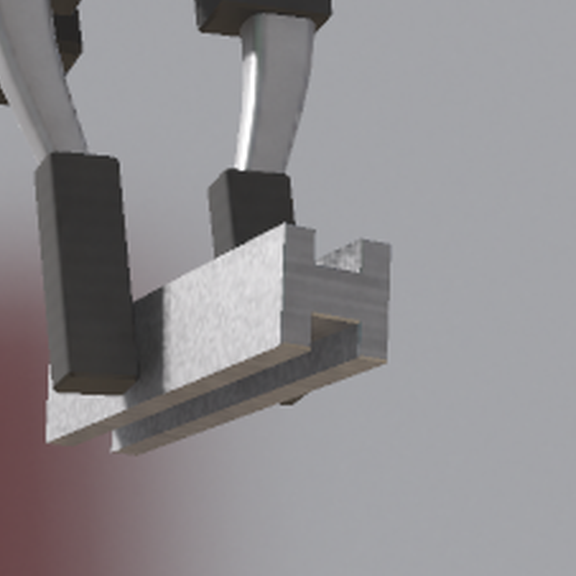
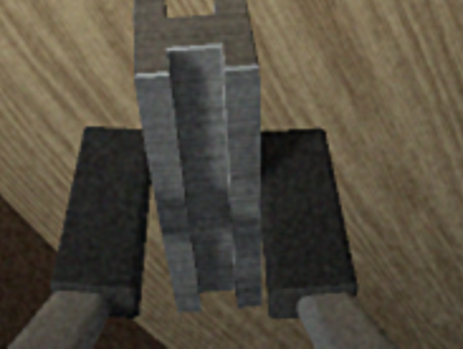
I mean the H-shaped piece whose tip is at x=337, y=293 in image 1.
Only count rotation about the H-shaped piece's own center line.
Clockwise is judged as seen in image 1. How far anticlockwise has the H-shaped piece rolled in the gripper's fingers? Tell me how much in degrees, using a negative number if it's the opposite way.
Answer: -4.7

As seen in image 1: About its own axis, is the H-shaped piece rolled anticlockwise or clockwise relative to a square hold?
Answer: clockwise
